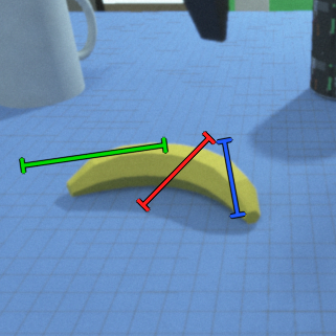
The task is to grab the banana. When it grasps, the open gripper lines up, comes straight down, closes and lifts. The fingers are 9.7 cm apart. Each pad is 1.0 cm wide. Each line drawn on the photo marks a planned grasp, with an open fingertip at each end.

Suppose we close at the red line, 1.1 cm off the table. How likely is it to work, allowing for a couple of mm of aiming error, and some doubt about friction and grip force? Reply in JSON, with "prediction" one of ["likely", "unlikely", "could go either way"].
{"prediction": "likely"}
